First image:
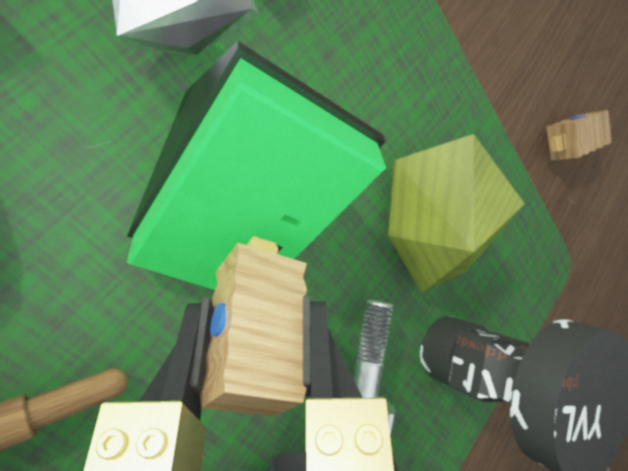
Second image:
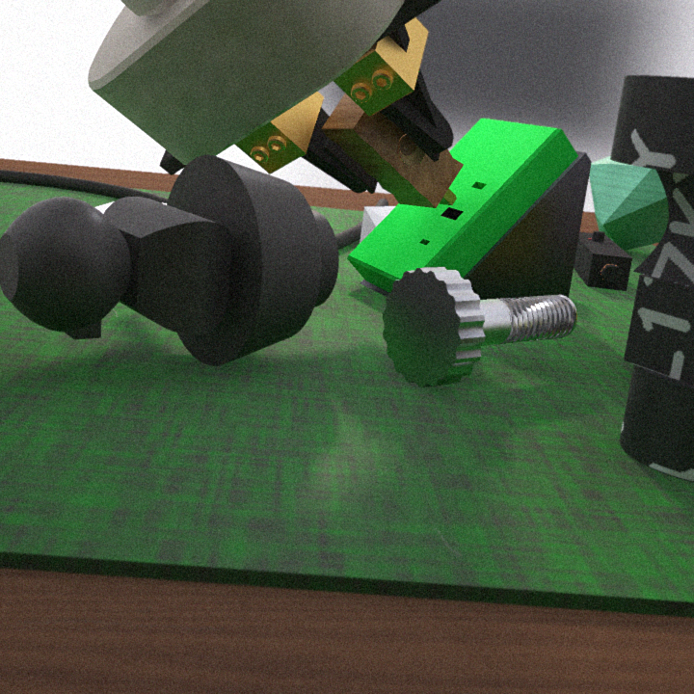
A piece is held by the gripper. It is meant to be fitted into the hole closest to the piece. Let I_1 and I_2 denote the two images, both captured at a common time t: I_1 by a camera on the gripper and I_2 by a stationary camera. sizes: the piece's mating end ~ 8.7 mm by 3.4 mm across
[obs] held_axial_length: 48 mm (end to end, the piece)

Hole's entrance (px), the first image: (267, 246)
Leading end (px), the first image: (262, 242)
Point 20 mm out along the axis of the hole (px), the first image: (269, 298)
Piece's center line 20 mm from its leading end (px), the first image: (258, 301)
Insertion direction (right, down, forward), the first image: [-0.10, -0.73, 0.68]
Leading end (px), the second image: (448, 201)
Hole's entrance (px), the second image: (451, 213)
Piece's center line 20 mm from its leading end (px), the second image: (409, 164)
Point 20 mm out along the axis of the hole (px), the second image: (418, 169)
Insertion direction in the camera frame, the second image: [0.58, 0.64, 0.51]
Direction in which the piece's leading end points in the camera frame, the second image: [0.68, 0.52, 0.52]
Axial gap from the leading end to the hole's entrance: 2.2 mm
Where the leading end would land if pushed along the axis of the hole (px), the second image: (451, 206)
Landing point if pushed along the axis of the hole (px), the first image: (262, 237)
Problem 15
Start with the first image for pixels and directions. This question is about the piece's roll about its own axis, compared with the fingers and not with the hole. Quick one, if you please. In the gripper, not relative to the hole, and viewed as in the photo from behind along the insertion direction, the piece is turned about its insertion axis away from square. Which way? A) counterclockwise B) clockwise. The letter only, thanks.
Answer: B
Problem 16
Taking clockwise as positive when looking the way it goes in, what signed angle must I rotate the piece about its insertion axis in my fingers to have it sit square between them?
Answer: -31°
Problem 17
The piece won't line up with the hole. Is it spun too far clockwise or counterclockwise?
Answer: It's spun 6° too far counterclockwise.
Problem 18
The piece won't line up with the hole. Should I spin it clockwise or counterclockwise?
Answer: Spin it 6° clockwise.
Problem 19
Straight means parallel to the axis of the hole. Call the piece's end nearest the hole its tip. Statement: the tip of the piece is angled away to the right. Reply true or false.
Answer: true
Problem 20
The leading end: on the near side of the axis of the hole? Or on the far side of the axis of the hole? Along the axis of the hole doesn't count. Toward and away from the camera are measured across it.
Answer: Near side
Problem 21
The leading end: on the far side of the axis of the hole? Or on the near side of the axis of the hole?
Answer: Near side
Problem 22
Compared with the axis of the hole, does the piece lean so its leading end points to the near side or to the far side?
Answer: Near side
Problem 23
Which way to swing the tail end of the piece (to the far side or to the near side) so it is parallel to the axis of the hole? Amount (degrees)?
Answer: 8 degrees to the near side
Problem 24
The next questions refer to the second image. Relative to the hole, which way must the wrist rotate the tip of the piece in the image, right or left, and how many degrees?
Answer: Left, 8 degrees
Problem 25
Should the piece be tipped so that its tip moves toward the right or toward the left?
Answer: Its tip should move toward the left.
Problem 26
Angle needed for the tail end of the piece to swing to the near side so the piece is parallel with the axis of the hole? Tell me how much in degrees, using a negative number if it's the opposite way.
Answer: -3
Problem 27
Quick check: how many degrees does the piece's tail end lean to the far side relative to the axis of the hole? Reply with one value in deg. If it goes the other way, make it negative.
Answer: -3
